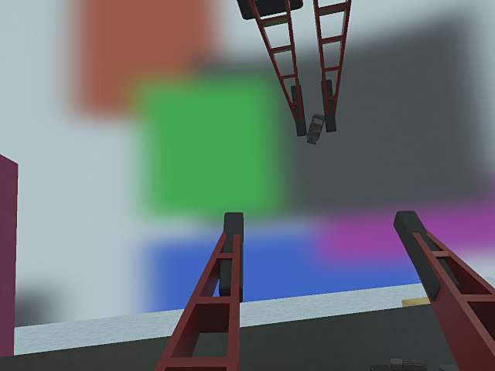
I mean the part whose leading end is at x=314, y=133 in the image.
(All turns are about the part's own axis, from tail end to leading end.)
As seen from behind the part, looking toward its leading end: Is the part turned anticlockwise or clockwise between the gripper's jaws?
anticlockwise
